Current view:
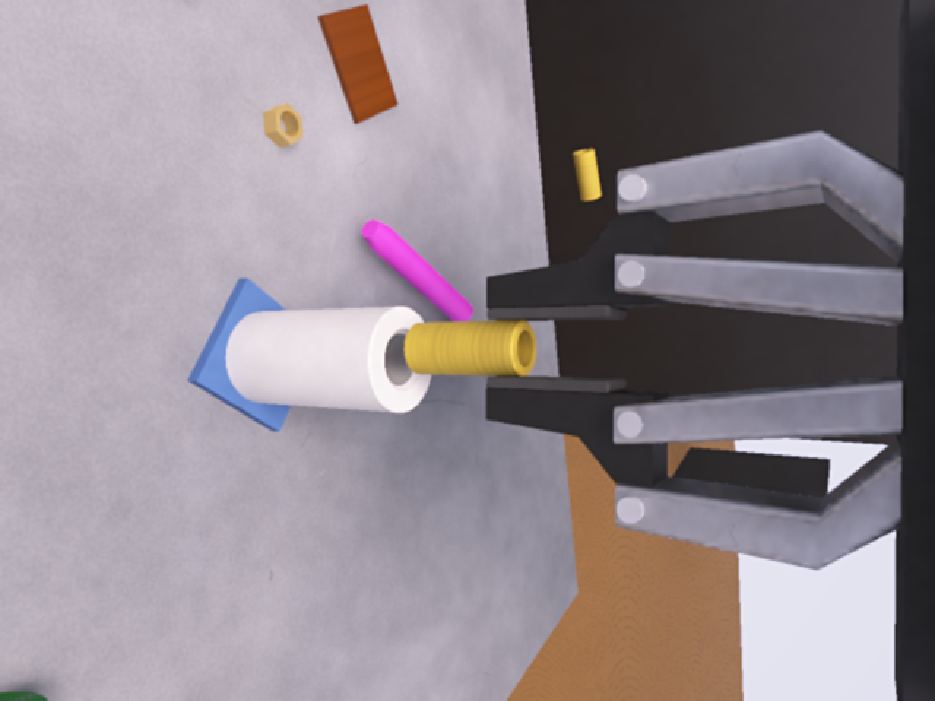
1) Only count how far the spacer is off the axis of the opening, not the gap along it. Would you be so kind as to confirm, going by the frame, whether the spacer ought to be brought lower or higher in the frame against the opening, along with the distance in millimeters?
Lower, 3 mm
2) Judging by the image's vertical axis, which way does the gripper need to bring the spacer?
Down
